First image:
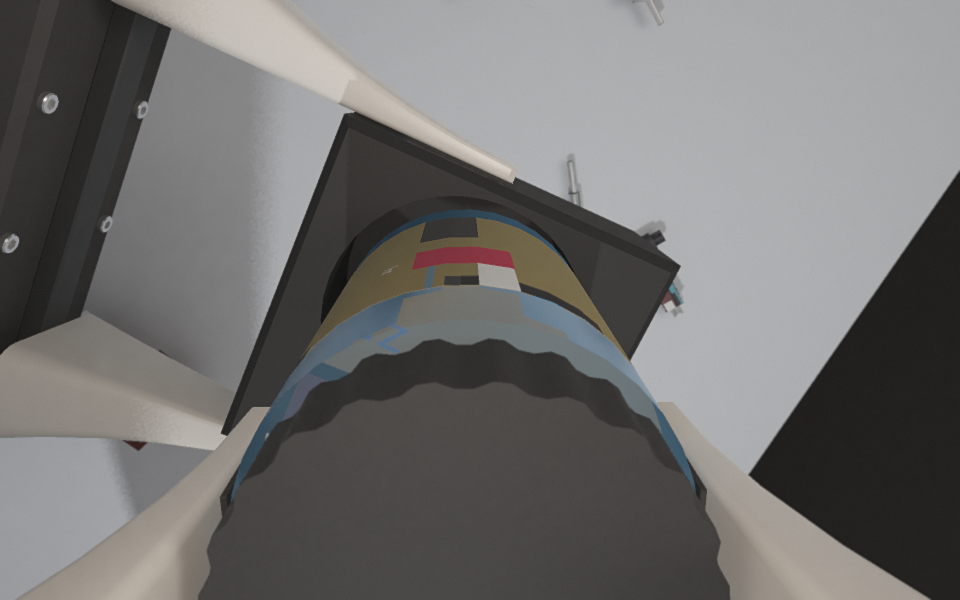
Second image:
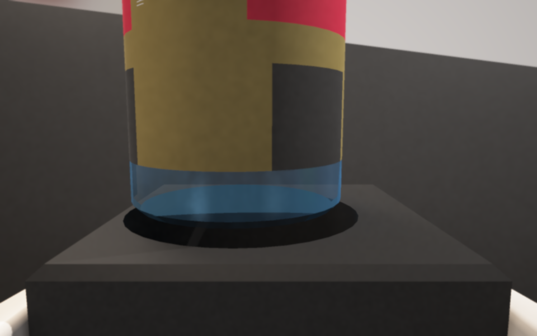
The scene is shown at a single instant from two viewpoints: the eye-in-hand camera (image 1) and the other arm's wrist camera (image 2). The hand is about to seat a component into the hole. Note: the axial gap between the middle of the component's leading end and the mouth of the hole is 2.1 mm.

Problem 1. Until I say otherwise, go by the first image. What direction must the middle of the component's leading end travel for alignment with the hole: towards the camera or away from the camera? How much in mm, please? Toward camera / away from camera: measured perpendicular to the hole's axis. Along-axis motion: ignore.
0.5 mm away
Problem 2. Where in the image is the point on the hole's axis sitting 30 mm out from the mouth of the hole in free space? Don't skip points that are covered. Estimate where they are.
(453, 376)
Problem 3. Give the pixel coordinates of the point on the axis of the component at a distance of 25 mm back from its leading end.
(464, 368)
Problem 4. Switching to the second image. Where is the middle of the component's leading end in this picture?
(238, 201)
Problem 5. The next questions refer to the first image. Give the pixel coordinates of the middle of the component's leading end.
(464, 328)
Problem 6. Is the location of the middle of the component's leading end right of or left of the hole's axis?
right
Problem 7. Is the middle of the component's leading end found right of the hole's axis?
yes
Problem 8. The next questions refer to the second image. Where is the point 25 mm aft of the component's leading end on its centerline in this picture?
(237, 110)
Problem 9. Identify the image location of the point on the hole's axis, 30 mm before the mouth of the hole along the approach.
(241, 99)
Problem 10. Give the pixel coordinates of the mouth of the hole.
(242, 210)
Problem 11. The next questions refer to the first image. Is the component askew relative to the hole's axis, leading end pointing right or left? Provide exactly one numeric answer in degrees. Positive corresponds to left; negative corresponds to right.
0
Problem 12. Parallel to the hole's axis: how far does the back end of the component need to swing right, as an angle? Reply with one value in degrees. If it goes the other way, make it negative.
0
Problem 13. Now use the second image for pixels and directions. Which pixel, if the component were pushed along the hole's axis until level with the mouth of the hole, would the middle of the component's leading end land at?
(238, 208)
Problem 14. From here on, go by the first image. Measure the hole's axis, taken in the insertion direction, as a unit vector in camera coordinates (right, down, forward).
[-0.03, -0.27, 0.96]
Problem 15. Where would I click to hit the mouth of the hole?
(453, 327)
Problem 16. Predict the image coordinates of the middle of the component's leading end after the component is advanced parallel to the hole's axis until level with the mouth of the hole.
(463, 325)
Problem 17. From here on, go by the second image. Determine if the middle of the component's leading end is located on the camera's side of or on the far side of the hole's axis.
far side
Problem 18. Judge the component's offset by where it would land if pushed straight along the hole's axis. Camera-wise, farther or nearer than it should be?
Farther
